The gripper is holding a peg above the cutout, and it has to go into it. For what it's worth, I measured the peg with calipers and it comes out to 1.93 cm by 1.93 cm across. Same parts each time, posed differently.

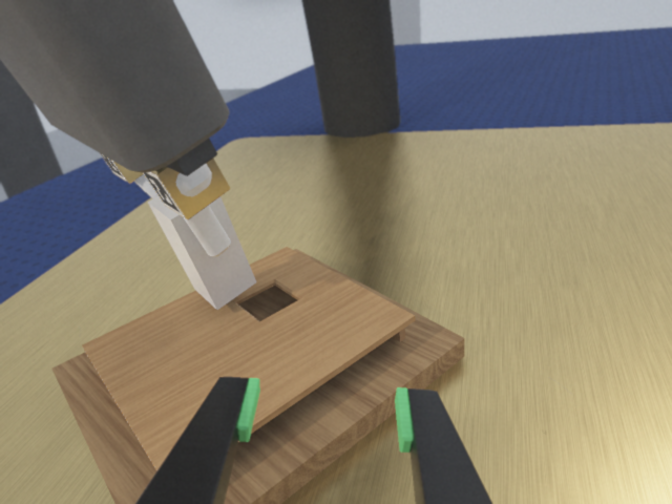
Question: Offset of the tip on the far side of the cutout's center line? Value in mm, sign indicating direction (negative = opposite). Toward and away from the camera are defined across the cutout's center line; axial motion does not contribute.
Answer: 7
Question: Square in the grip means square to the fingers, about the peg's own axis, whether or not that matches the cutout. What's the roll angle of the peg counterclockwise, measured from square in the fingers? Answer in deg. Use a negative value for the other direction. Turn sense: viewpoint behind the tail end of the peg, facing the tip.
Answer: 0
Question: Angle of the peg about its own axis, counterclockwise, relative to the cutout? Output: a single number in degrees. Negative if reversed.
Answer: 0
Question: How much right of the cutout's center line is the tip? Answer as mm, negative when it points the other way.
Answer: -15
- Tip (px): (225, 285)

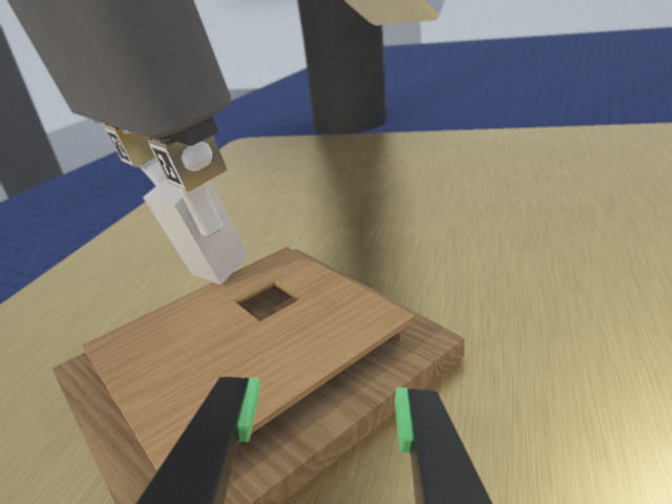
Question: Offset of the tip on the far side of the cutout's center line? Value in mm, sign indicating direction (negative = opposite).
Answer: 31
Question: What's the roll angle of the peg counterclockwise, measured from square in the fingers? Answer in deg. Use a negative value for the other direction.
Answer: 14
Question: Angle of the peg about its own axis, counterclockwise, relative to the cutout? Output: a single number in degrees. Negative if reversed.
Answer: 15
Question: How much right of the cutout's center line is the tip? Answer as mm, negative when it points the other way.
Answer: -16
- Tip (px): (220, 264)

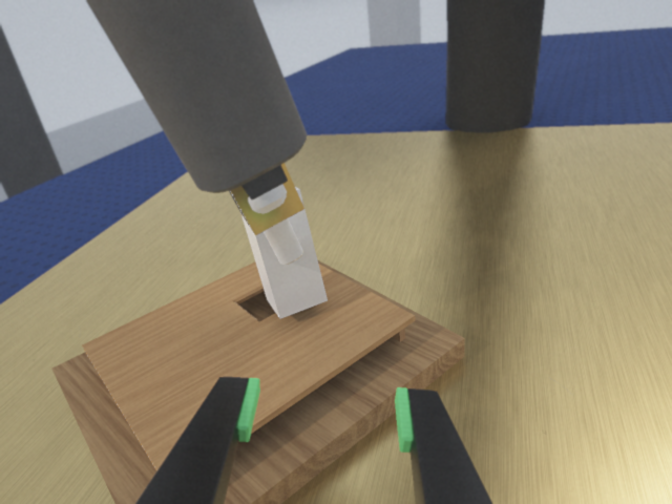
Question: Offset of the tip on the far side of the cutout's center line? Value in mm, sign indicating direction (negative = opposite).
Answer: -11
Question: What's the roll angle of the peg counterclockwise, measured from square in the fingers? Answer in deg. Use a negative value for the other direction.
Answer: 0
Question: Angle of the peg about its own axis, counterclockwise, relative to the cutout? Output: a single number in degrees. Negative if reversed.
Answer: -16
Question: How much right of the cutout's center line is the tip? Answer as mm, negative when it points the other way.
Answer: 11
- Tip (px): (296, 300)

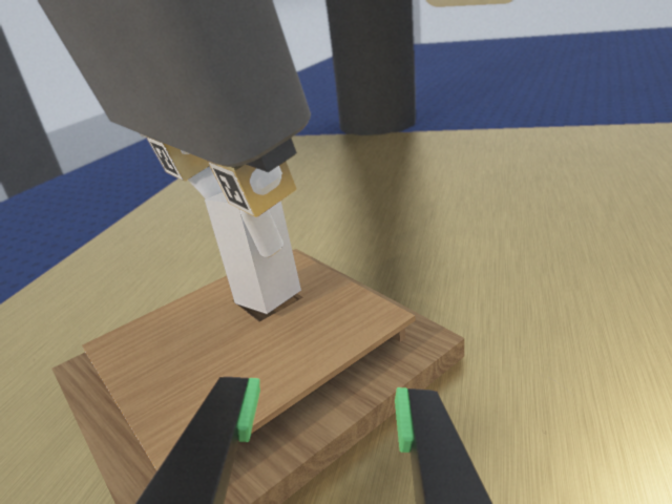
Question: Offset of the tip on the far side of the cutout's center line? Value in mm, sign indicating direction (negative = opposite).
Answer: -2
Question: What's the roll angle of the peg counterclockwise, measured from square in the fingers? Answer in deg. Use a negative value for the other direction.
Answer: 11
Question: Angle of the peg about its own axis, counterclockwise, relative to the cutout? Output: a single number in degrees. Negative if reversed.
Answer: 11
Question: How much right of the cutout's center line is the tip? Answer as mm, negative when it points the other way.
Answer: 1
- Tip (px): (268, 296)

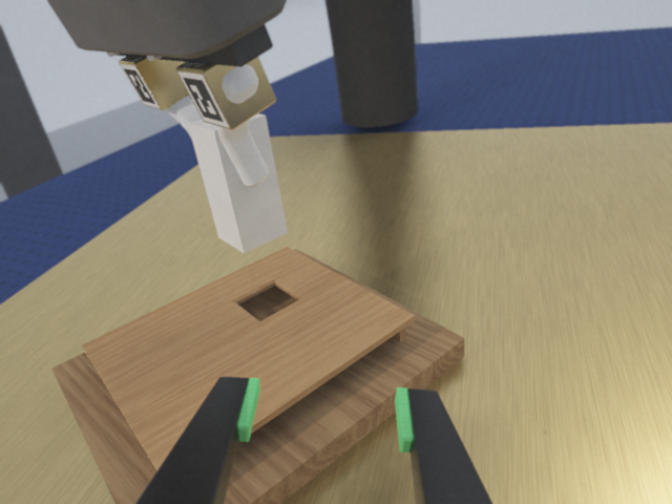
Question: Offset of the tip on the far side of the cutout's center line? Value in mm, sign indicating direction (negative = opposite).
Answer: 0
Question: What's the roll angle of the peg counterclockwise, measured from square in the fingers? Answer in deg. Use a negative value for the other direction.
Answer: 0
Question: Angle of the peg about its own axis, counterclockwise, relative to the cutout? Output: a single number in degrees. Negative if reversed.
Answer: 0
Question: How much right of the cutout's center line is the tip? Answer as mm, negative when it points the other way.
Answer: 0
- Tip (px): (252, 235)

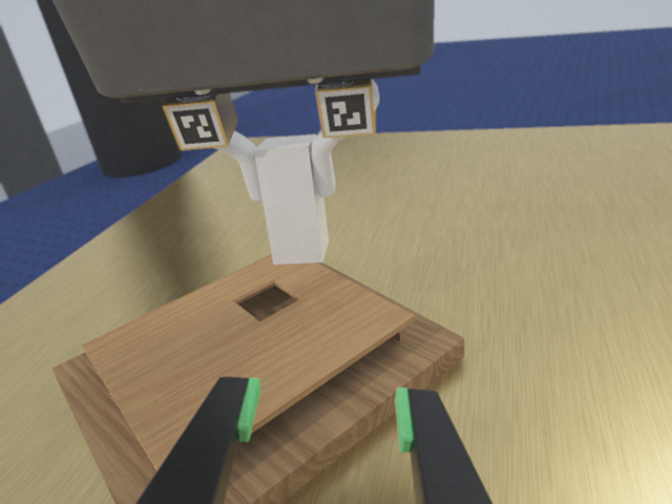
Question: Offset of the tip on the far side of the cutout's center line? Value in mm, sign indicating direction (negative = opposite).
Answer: 1
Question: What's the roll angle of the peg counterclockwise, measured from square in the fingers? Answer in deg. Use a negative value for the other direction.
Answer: -1
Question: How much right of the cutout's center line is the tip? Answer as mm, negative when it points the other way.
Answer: 17
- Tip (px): (302, 252)

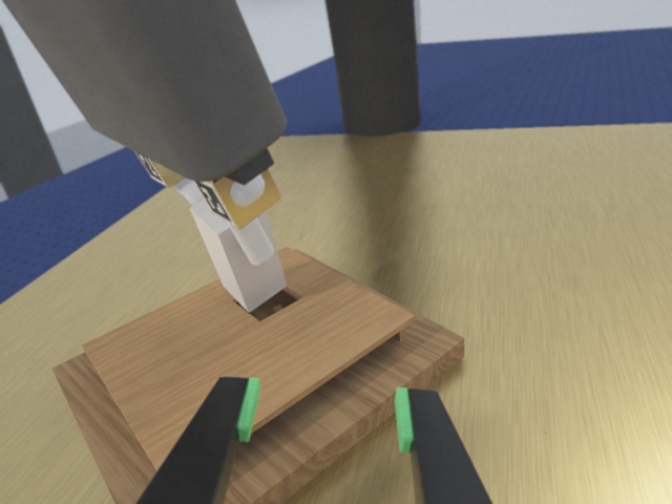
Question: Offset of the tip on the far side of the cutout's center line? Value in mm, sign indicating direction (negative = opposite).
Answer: 5
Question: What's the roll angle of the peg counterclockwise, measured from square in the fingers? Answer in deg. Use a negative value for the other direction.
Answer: -1
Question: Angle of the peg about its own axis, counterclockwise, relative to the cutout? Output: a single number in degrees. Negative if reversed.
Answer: -1
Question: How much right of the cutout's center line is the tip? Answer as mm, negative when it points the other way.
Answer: -4
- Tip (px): (255, 286)

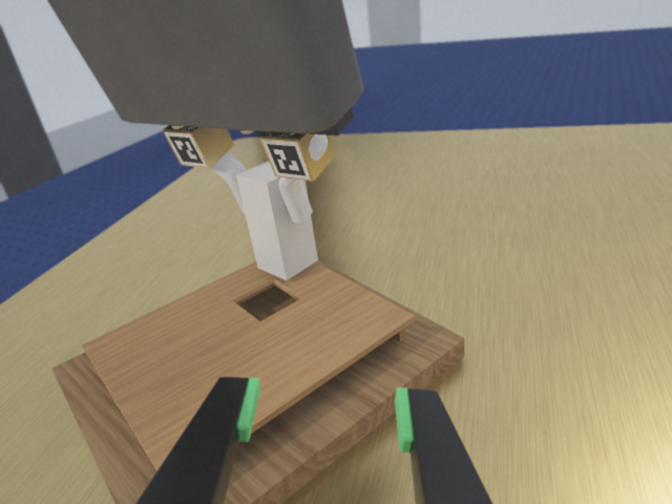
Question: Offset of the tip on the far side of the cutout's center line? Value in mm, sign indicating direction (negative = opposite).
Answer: 21
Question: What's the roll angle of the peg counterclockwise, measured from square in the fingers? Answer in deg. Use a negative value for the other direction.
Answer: -10
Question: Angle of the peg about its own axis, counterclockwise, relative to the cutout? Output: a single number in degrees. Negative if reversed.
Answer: 8
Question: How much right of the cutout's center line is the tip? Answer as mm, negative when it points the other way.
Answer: 12
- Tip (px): (287, 264)
